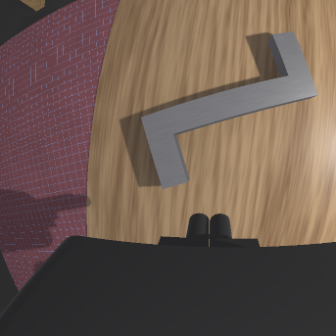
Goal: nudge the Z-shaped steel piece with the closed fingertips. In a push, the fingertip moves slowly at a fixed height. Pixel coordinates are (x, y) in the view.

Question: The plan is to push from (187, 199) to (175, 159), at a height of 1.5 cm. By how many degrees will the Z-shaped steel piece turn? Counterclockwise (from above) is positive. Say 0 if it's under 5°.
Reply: -12
